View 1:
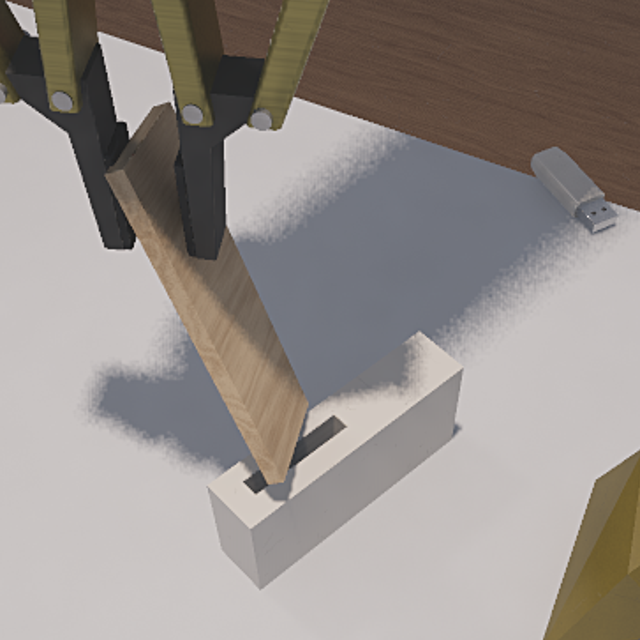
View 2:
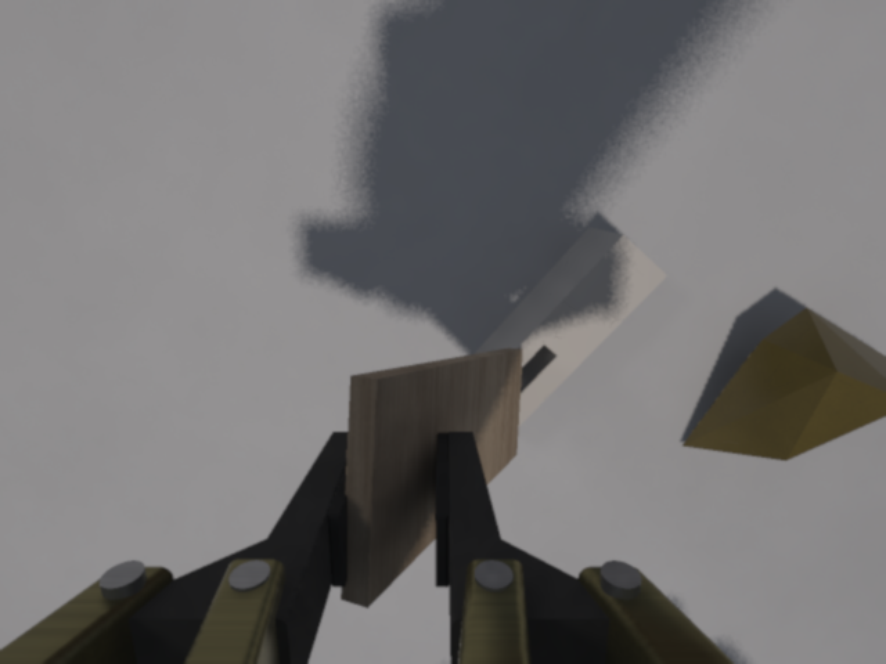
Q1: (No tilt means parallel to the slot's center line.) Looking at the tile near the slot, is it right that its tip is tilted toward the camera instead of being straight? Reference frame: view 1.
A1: Yes
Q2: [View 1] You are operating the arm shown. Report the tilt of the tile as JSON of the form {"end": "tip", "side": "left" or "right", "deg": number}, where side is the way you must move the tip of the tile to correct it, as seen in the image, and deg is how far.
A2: {"end": "tip", "side": "left", "deg": 18}
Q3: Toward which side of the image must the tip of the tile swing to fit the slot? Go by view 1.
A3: Left
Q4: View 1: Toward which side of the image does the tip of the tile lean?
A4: Right
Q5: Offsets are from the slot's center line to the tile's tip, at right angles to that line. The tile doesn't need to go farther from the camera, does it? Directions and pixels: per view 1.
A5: Yes, it does.
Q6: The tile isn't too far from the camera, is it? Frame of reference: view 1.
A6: No, it isn't.
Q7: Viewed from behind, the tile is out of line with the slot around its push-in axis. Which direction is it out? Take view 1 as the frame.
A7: Counterclockwise
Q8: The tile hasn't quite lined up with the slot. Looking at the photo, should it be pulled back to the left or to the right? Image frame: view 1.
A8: It should be pulled back to the right.
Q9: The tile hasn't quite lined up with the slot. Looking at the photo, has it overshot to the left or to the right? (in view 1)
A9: It has overshot to the left.
